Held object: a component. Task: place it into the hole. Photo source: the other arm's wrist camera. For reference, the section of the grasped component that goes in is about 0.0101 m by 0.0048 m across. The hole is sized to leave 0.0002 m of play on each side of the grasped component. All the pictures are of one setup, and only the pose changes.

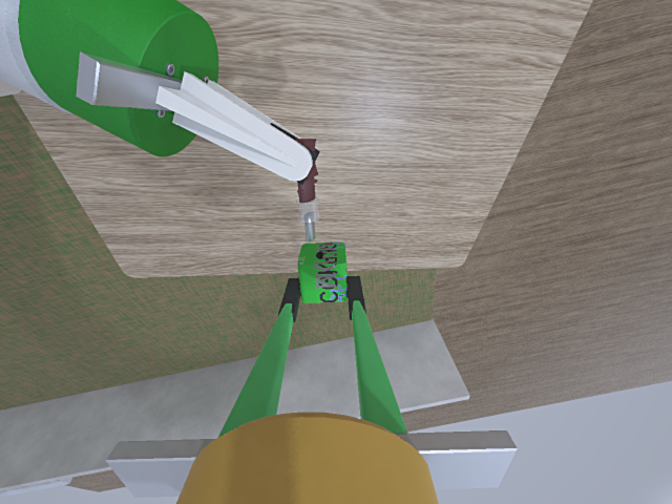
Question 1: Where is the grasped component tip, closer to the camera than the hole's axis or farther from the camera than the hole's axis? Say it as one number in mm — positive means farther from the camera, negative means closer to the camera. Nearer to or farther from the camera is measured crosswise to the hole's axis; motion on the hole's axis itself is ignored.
1.5

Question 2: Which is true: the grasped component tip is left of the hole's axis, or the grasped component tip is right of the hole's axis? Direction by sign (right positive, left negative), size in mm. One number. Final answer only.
-5.1

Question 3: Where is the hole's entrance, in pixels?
[319, 255]

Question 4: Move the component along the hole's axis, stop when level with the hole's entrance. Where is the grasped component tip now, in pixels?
[312, 254]

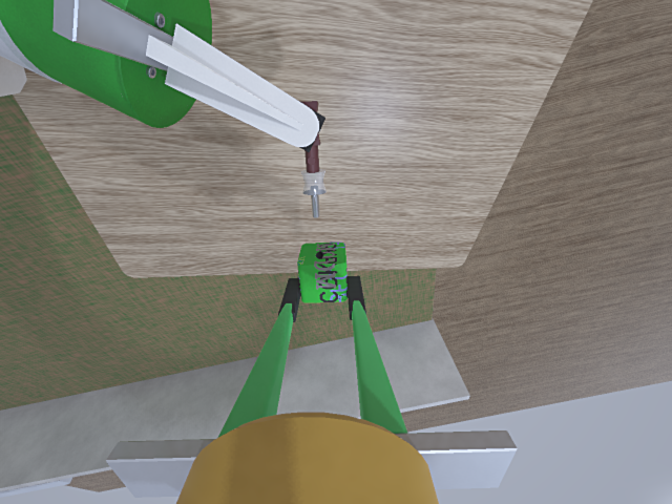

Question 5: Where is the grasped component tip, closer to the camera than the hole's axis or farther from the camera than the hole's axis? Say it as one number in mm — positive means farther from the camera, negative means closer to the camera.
-2.9

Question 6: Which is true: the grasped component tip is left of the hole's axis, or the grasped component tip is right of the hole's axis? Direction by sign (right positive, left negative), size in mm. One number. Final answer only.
-0.5

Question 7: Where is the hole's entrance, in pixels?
[319, 255]

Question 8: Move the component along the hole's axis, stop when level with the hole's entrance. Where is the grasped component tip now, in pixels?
[319, 257]

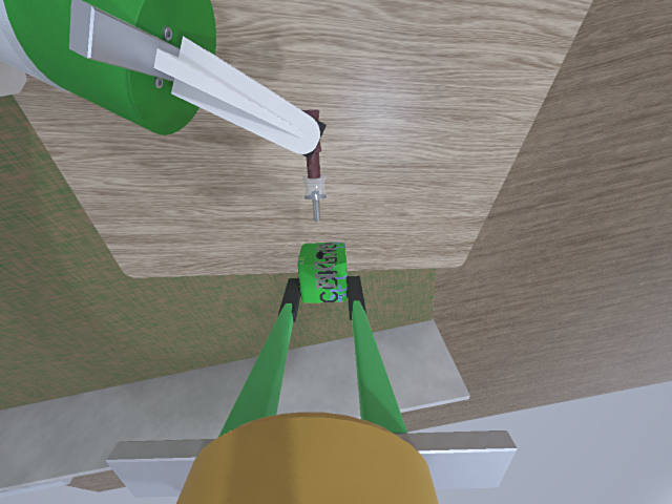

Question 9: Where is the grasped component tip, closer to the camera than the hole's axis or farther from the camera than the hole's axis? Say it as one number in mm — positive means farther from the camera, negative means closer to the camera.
0.0

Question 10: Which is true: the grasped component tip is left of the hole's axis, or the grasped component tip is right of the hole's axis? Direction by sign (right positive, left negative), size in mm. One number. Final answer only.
0.0

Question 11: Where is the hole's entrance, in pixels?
[319, 255]

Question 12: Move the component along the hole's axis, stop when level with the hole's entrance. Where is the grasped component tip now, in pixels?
[319, 255]

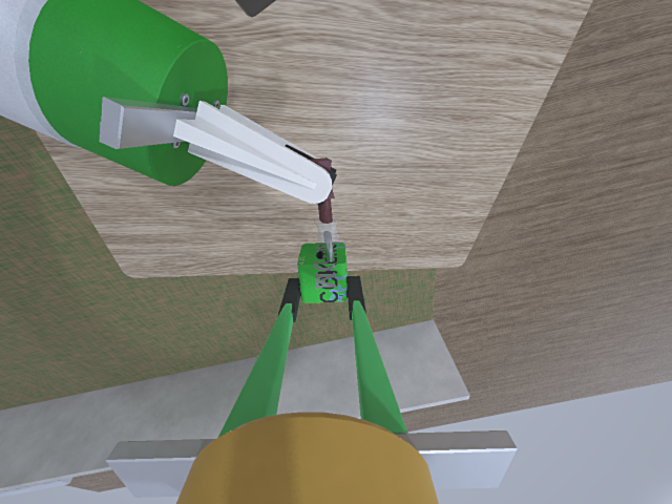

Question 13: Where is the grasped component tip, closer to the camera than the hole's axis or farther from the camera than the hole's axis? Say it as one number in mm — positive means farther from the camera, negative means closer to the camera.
-8.7

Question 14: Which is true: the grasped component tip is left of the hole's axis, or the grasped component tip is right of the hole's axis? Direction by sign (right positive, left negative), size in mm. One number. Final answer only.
6.6

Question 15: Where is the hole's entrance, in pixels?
[319, 255]

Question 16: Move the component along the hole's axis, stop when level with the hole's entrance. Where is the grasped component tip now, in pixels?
[329, 260]

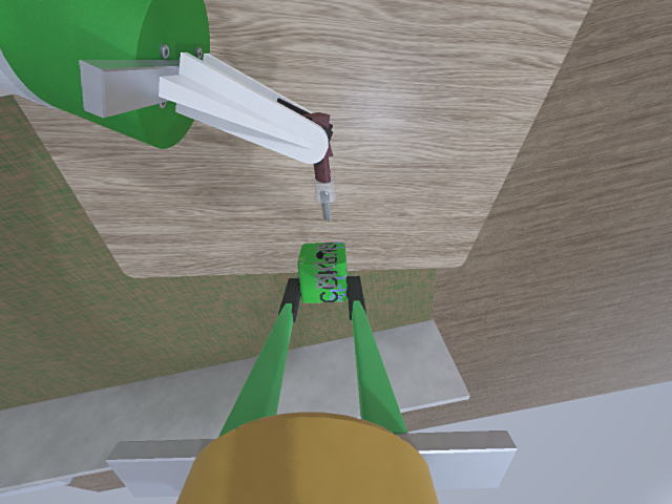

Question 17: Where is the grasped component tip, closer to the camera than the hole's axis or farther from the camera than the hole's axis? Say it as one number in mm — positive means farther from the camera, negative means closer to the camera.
5.1

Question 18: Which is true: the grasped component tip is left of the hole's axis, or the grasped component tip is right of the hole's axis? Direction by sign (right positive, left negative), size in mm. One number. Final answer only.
6.5

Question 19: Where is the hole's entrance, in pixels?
[319, 255]

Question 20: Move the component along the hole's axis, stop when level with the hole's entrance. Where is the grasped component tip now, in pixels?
[328, 251]

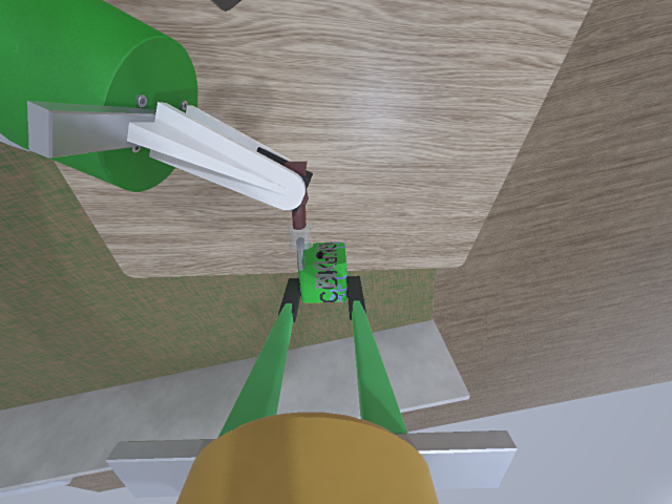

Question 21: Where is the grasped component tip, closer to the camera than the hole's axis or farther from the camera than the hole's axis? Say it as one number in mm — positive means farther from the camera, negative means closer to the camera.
-16.7

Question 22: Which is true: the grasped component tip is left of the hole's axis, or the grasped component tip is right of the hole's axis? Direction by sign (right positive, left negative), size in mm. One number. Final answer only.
-12.4

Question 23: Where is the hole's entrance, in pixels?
[319, 255]

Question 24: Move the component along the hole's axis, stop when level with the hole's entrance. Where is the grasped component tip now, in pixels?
[301, 268]

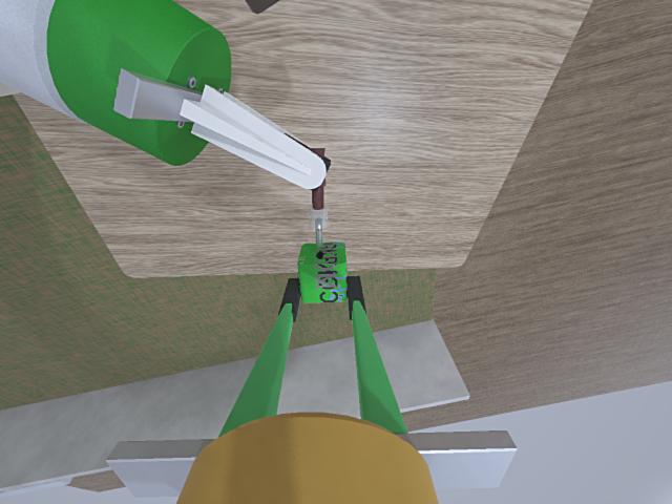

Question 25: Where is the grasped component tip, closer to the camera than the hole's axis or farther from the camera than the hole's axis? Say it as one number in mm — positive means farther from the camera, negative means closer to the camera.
3.3

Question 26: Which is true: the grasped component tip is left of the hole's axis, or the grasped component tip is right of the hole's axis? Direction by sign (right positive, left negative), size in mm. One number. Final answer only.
0.2

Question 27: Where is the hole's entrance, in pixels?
[319, 255]

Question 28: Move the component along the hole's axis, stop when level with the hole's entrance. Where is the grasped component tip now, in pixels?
[319, 252]
